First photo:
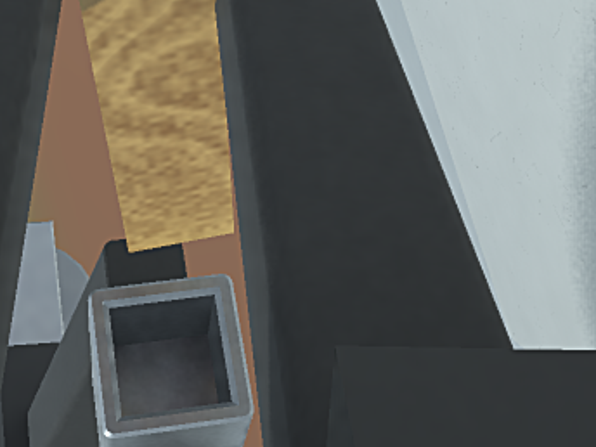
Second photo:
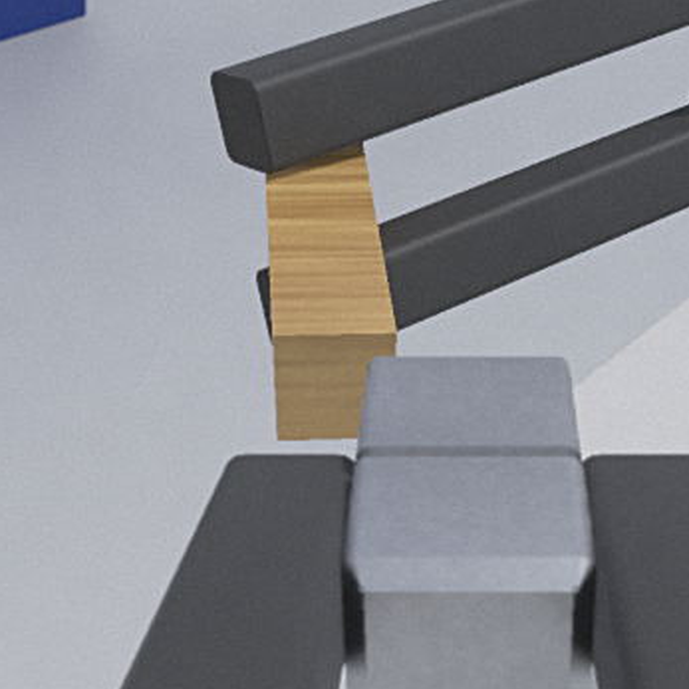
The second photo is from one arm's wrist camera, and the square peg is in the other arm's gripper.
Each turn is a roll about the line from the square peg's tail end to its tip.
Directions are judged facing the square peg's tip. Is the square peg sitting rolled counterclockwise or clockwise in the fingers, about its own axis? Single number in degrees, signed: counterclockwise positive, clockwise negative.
-10
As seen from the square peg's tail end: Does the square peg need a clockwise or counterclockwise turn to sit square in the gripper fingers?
clockwise
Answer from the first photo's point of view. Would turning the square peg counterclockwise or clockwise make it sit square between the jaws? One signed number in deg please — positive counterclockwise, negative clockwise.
-10
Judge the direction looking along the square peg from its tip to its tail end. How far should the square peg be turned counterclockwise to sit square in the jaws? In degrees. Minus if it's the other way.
10
